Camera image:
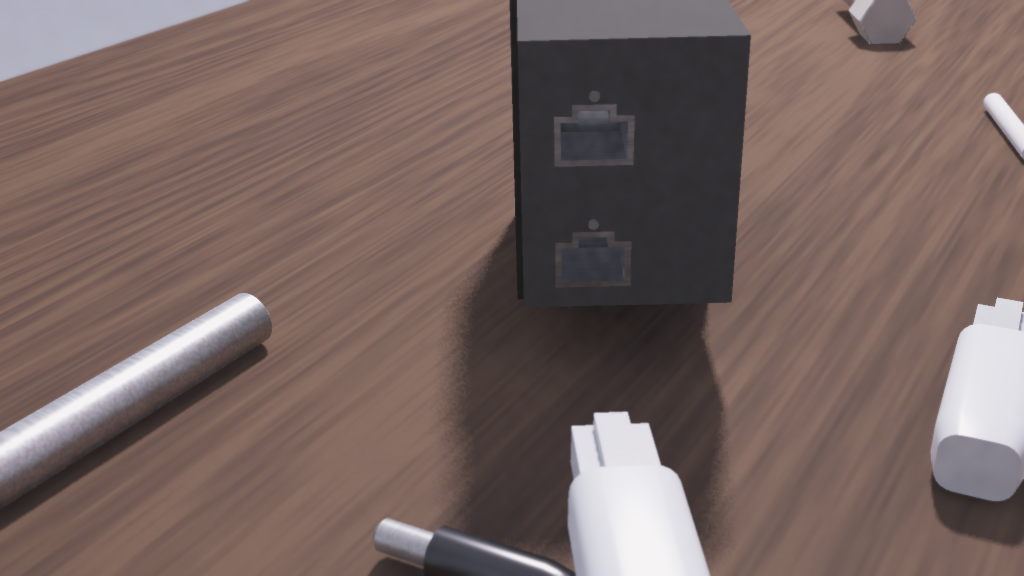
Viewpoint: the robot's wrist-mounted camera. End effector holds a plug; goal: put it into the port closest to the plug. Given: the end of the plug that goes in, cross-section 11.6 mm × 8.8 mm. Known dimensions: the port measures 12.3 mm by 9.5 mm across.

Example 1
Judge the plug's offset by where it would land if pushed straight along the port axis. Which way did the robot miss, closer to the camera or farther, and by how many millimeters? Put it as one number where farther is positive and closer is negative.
+1 mm
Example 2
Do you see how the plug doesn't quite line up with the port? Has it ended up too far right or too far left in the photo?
It's ended up too far left.
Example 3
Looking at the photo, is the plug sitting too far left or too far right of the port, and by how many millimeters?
Too far left, 1 mm
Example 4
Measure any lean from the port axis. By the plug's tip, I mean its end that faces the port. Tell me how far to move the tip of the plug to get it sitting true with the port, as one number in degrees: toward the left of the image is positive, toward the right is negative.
-4°
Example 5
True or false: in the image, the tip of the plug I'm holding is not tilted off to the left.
False
